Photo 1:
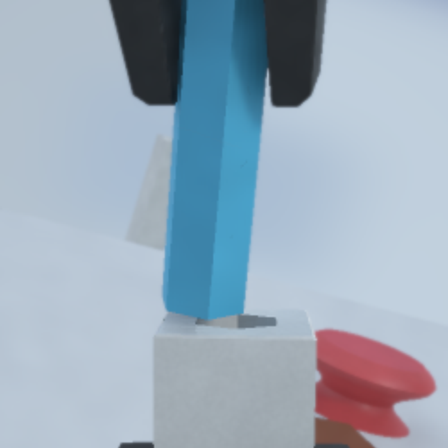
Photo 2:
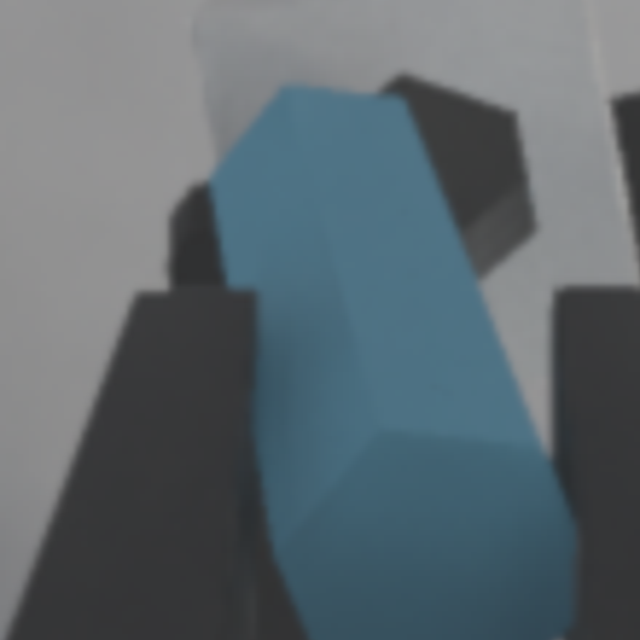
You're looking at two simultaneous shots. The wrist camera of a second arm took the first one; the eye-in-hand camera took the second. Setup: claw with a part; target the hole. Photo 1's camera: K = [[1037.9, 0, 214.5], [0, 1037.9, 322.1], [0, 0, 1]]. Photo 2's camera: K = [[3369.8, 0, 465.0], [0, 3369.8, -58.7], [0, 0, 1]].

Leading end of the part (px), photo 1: (202, 304)
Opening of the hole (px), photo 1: (236, 321)
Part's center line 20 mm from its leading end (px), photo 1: (213, 165)
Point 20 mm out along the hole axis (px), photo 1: (237, 178)
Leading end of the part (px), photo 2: (327, 189)
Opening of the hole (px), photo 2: (423, 191)
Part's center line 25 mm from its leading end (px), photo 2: (372, 344)
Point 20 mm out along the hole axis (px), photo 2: (421, 244)
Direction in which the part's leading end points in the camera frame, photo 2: [-0.12, -0.21, 0.97]
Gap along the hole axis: 2 mm
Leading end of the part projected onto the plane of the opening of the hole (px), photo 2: (329, 184)
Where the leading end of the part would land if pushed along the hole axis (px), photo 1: (202, 319)

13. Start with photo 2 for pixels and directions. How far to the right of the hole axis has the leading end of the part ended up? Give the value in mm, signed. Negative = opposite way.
-5

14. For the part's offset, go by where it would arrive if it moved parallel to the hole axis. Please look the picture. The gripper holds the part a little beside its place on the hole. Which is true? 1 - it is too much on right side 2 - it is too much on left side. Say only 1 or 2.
2

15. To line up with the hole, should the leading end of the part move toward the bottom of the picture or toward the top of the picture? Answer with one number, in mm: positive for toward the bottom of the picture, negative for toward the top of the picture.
0

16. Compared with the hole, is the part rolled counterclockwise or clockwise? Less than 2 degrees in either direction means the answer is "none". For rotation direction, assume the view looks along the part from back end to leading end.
Counterclockwise

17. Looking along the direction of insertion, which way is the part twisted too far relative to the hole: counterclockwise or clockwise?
counterclockwise

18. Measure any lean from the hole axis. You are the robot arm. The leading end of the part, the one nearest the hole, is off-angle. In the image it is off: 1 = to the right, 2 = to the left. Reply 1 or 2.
2

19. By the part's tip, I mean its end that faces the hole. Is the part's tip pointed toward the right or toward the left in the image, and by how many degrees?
Toward the left, 7°

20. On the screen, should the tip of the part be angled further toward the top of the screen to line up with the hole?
No

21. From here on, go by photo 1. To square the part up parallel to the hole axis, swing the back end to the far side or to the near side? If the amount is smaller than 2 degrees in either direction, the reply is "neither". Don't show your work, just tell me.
Far side

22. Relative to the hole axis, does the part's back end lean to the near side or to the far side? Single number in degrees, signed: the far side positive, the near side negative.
-11
